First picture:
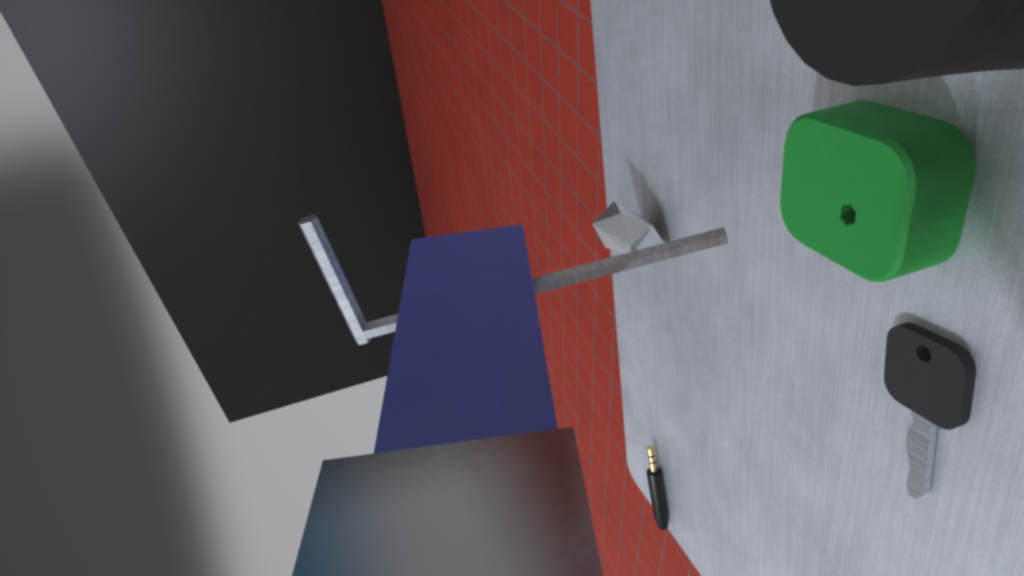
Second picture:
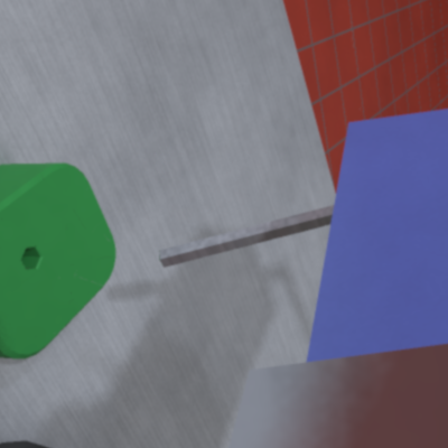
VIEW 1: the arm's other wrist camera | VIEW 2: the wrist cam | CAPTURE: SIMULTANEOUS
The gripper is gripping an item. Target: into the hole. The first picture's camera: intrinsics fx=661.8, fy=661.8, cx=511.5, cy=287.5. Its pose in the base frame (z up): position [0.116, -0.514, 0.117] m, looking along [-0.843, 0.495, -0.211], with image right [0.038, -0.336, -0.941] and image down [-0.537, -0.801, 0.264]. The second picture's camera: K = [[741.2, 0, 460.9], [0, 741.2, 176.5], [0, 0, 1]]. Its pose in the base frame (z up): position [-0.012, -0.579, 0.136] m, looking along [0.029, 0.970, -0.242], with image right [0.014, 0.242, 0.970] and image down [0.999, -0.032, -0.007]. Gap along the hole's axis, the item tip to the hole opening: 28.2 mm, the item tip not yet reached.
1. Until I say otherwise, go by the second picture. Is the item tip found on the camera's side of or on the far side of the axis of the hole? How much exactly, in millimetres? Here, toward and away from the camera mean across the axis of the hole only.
Far side, 3 mm
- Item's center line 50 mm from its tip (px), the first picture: (494, 296)
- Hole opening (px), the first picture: (846, 214)
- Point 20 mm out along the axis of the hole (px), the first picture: (766, 237)
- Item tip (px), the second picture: (163, 258)
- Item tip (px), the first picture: (724, 235)
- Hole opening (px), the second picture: (32, 258)
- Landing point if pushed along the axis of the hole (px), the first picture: (837, 203)
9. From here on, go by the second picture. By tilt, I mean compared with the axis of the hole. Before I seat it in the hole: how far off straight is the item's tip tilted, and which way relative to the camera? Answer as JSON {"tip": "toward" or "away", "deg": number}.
{"tip": "toward", "deg": 7}
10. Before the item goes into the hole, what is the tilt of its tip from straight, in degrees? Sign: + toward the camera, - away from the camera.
+7°
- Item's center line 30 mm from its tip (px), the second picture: (306, 221)
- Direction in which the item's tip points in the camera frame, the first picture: [0.96, -0.26, -0.08]
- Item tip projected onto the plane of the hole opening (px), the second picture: (44, 255)
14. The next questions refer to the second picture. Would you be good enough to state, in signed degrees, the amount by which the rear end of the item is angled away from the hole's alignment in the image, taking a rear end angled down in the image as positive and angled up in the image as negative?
-15°
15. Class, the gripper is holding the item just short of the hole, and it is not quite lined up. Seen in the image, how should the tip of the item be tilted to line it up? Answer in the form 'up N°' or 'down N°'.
up 15°
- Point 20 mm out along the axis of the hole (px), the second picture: (116, 260)
